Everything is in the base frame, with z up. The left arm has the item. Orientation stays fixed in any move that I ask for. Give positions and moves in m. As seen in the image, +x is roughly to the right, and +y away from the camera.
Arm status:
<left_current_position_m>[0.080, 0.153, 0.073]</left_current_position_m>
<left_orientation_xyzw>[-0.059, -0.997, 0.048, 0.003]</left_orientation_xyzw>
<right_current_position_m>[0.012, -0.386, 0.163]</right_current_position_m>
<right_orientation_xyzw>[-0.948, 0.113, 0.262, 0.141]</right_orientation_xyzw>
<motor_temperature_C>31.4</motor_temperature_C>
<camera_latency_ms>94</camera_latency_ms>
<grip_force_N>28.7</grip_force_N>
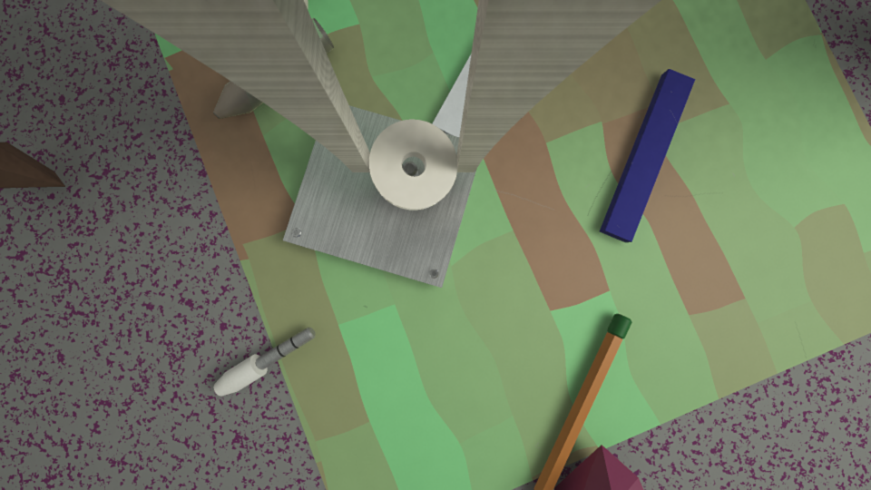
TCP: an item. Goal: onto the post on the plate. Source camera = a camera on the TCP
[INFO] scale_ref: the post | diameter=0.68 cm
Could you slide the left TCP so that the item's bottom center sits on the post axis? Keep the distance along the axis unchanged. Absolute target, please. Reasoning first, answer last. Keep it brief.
Now at [0.080, 0.153, 0.073]
Move by [-0.002, 0.001, 0.000]
x: 0.080 - 0.002 = 0.078
y: 0.153 + 0.001 = 0.154
z: 0.073 + 0.000 = 0.073
=> [0.078, 0.154, 0.073]
